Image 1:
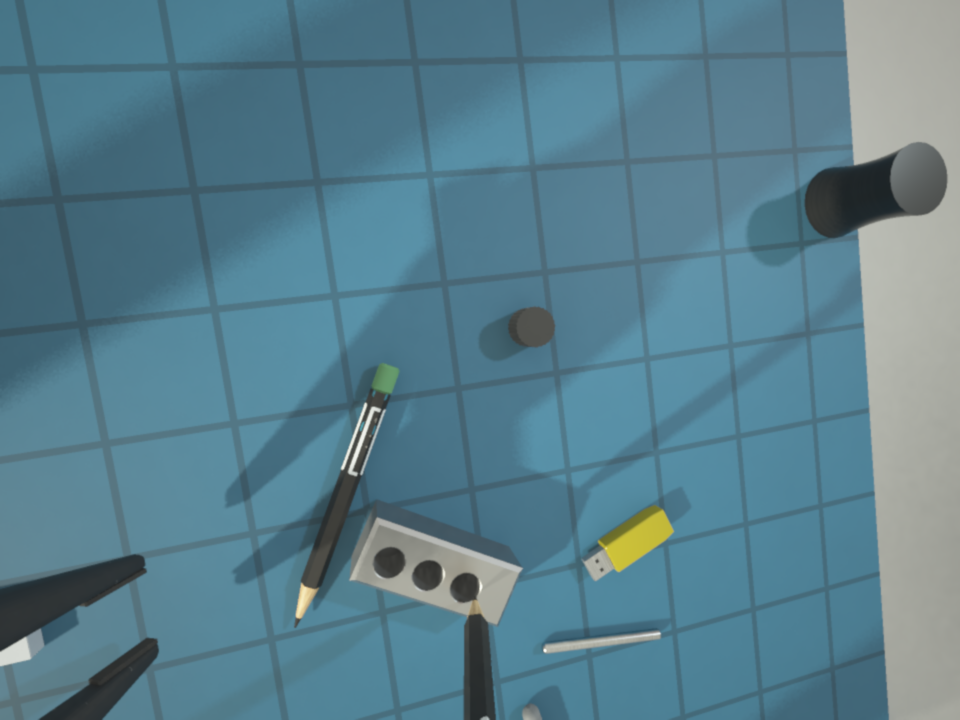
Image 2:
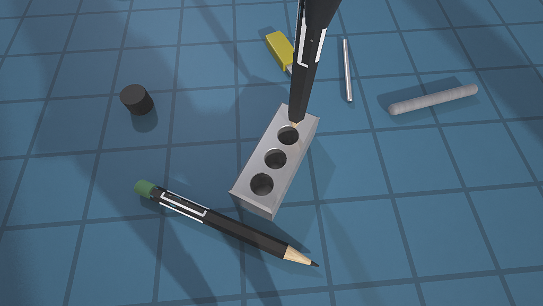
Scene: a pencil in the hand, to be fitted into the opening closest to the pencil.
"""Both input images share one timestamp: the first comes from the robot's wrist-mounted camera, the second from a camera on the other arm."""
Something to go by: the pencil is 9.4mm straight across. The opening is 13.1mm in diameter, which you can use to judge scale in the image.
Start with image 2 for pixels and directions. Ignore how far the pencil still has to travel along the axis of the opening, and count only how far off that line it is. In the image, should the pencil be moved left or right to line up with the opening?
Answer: Left
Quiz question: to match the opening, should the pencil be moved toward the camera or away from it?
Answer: Toward it
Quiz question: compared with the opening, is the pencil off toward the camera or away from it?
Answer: Away from it
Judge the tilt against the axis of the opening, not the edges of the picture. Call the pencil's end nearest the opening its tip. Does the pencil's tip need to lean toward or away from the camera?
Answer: It needs to lean toward the camera.
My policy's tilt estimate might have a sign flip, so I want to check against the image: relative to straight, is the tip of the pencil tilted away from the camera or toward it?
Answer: The tip is tilted away from the camera.
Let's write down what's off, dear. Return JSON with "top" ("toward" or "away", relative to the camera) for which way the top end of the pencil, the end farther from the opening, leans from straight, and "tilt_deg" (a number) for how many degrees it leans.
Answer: {"top": "toward", "tilt_deg": 10}
